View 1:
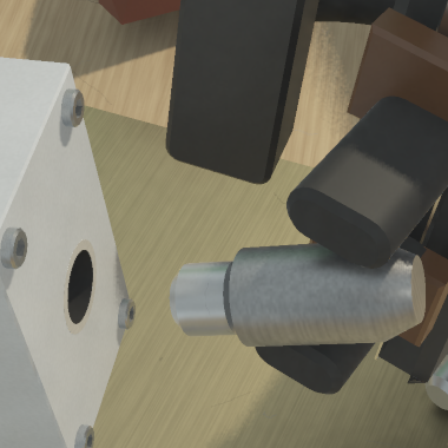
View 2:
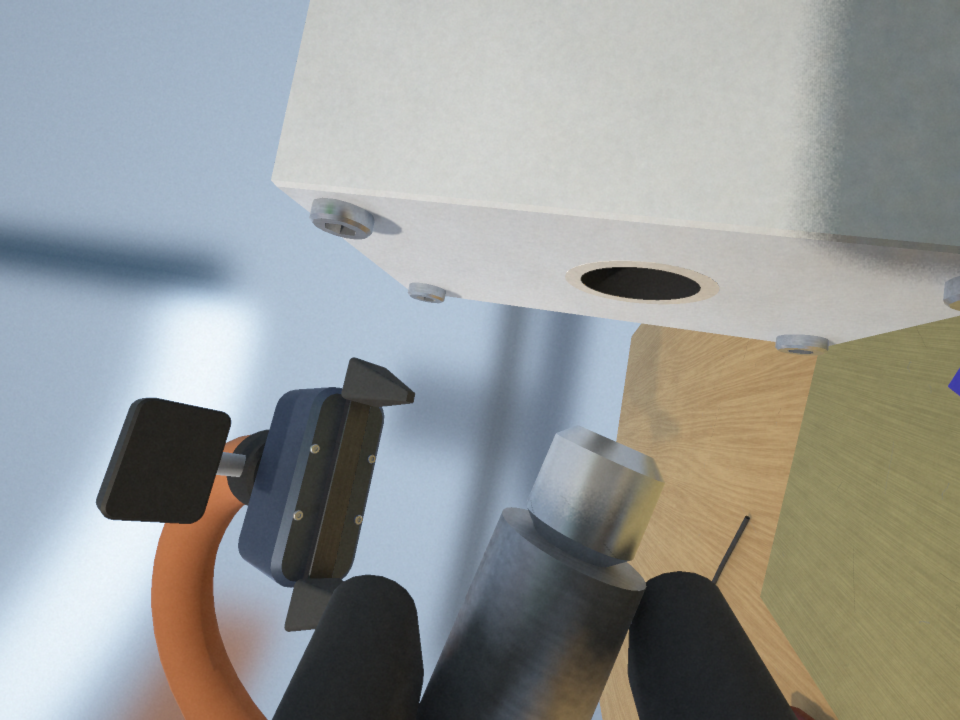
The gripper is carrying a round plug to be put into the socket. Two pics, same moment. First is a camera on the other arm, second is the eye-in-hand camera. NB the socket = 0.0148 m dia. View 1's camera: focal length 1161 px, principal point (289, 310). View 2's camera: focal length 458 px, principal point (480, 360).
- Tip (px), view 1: (180, 300)
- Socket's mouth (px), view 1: (80, 286)
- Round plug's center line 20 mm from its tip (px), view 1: (277, 295)
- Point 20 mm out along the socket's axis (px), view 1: (178, 298)
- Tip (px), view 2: (615, 441)
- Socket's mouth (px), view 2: (638, 285)
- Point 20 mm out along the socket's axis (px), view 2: (614, 438)
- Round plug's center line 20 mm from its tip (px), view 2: (552, 589)
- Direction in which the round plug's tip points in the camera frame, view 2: [0.40, -0.91, 0.04]
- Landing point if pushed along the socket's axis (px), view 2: (639, 285)
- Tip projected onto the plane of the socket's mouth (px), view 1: (80, 288)
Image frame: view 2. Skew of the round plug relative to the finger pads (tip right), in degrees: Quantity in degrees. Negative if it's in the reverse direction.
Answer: 25.9
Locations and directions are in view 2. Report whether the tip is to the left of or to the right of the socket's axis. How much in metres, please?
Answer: 0.0001 m right
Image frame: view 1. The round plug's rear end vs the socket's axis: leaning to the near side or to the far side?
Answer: Near side
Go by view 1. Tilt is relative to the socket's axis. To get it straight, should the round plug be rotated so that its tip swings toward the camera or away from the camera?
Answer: Toward the camera
